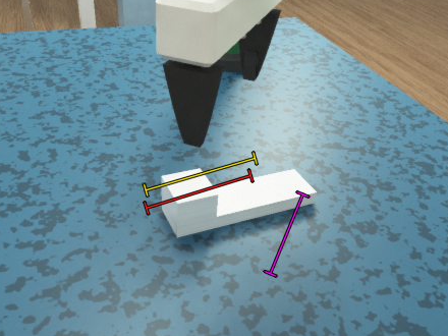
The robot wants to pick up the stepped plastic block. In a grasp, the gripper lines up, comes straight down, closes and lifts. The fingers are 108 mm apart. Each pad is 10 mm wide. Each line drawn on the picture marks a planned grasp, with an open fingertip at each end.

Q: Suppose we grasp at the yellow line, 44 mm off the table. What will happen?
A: The fingers miss it, and close on air.
